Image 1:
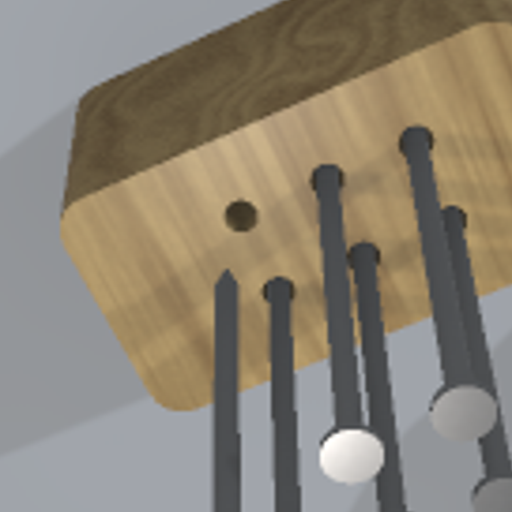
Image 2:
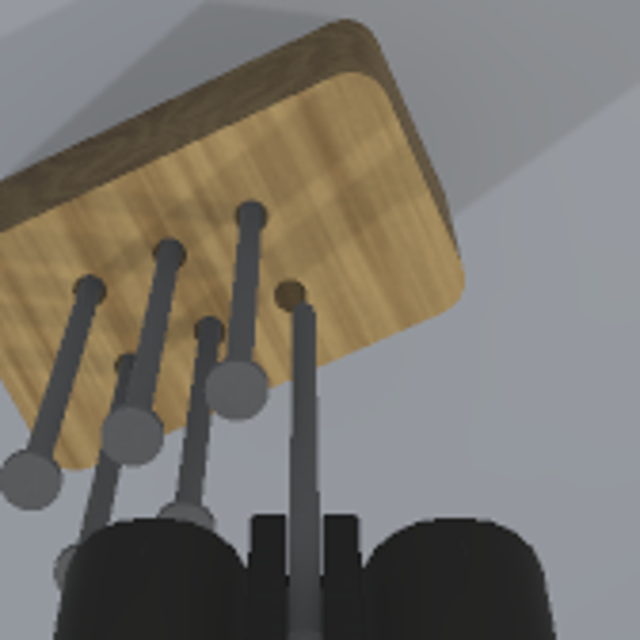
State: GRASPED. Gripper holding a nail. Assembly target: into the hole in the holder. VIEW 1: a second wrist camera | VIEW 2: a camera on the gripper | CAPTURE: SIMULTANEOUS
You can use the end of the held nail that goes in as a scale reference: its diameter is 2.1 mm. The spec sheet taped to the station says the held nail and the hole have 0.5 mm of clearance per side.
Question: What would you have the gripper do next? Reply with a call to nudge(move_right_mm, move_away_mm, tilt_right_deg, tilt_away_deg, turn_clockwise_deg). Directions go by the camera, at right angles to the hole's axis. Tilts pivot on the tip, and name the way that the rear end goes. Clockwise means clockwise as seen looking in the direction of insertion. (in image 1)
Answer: nudge(1.3, -1.7, 0, 0, 0)
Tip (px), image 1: x=226, y=269
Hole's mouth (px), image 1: x=241, y=216
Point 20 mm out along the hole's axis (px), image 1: x=242, y=328
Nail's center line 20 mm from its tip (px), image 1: x=226, y=389
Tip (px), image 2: x=303, y=302
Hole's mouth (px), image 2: x=290, y=295
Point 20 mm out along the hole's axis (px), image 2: x=289, y=371
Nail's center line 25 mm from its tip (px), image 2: x=304, y=404
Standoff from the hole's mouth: 7 mm
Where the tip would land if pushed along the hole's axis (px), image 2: x=303, y=278
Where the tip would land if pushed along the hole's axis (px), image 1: x=226, y=233
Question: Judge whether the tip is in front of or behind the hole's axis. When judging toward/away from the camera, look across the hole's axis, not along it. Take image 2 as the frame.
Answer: In front
